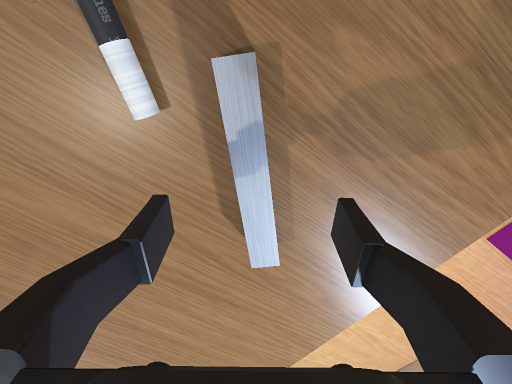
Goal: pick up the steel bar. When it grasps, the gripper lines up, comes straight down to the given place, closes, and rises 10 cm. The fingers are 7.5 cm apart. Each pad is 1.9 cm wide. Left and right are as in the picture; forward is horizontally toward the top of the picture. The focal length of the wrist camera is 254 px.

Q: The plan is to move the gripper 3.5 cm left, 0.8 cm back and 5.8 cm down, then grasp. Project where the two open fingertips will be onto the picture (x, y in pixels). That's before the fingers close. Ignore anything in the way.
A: (146, 175) and (257, 177)

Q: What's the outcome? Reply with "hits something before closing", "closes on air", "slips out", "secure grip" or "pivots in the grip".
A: hits something before closing
